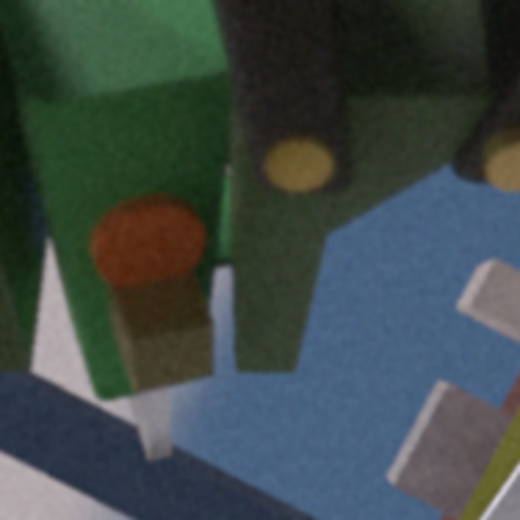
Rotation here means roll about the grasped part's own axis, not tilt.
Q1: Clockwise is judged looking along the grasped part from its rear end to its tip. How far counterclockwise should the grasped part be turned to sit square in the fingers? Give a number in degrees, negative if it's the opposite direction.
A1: -18.7
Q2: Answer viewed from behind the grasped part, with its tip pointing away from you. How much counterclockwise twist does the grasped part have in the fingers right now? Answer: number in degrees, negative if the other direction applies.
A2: 18.7
